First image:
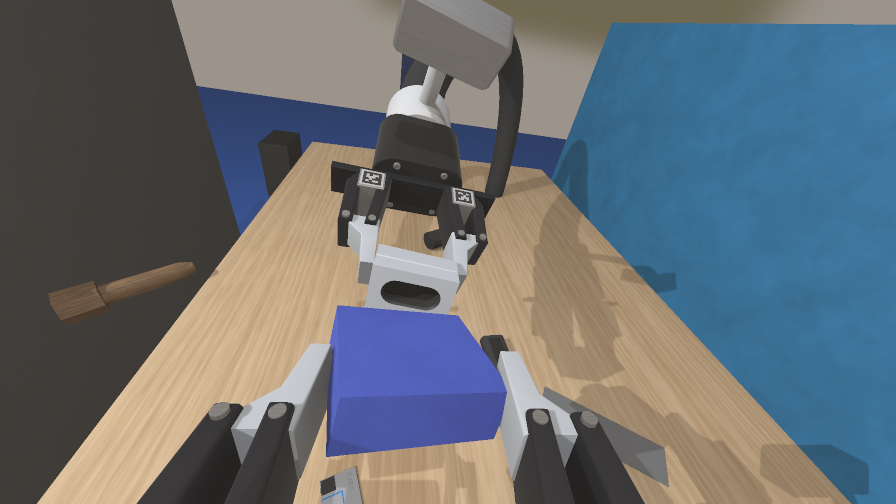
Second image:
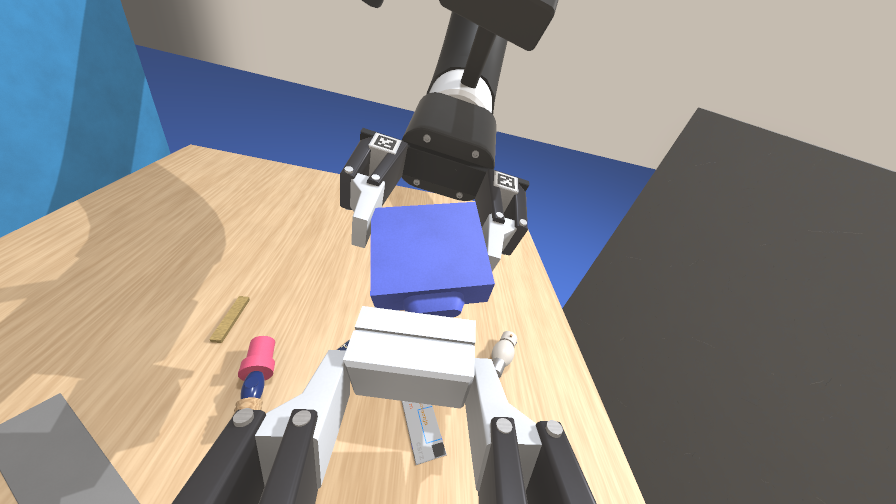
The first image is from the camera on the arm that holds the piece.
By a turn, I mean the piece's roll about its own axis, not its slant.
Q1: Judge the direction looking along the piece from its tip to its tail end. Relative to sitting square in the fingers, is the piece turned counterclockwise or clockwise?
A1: counterclockwise
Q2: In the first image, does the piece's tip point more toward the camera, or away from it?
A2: away
